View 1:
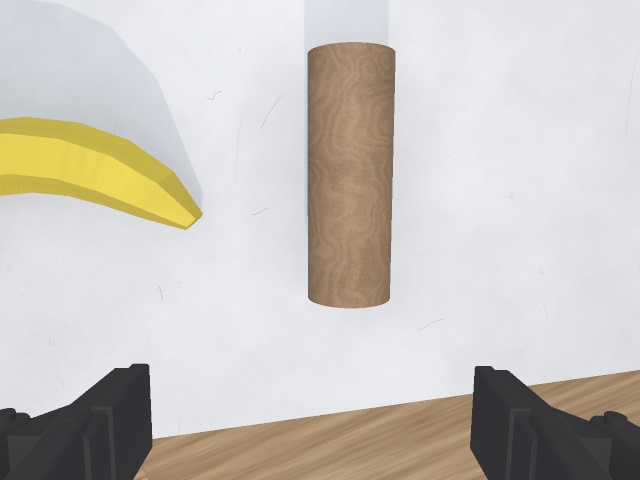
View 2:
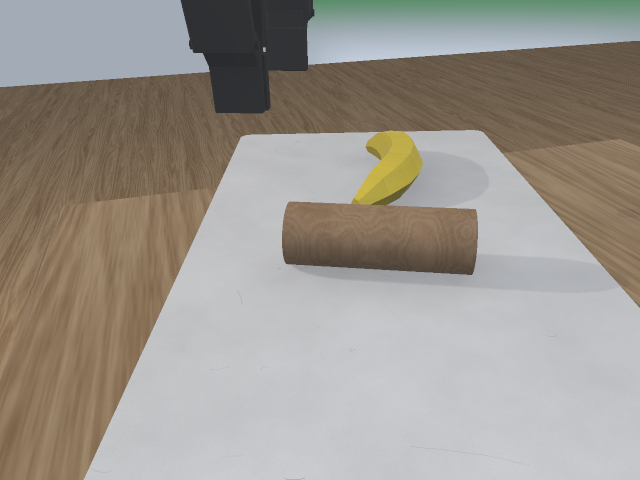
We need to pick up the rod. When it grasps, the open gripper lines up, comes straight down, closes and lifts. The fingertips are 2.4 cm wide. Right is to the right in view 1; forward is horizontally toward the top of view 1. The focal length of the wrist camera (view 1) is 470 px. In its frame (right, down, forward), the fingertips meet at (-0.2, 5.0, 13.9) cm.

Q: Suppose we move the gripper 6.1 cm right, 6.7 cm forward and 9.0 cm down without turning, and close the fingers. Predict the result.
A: A finger hits the rod on the way in.
